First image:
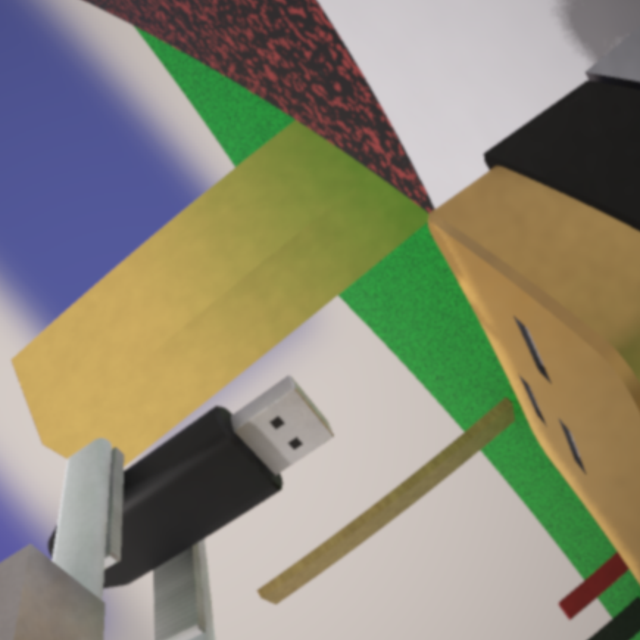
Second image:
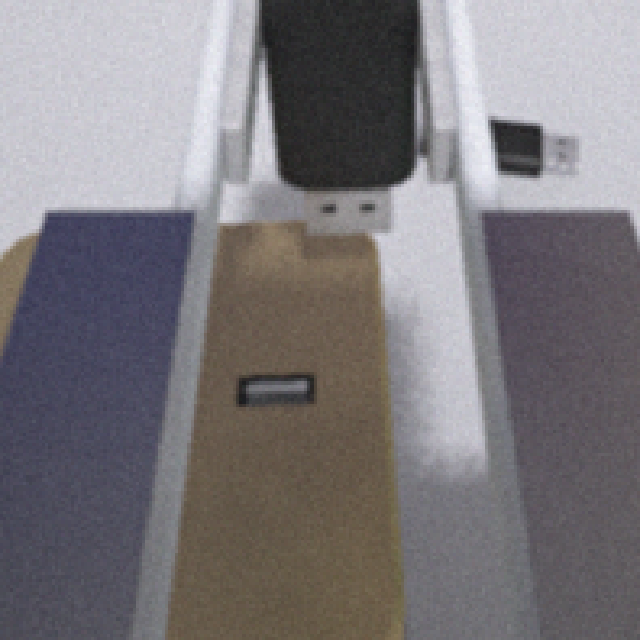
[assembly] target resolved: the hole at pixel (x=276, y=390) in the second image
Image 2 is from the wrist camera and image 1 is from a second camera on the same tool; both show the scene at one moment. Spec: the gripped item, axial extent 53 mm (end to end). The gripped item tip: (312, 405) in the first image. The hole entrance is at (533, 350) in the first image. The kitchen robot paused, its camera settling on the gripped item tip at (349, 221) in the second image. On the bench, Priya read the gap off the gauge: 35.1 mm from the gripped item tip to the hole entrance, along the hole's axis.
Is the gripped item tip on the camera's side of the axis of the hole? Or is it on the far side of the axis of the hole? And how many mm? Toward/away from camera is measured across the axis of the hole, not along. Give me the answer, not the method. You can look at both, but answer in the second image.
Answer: 3.6 mm to the far side
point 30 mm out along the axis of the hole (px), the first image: (382, 452)
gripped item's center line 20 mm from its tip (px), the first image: (214, 472)
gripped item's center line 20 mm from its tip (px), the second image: (344, 122)
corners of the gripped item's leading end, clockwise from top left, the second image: (307, 208), (391, 206), (392, 233), (306, 235)
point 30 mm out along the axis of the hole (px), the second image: (264, 273)
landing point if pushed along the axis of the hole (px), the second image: (352, 360)
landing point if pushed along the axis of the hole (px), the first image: (492, 281)
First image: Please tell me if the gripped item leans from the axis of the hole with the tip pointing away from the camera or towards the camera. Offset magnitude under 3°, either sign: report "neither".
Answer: neither
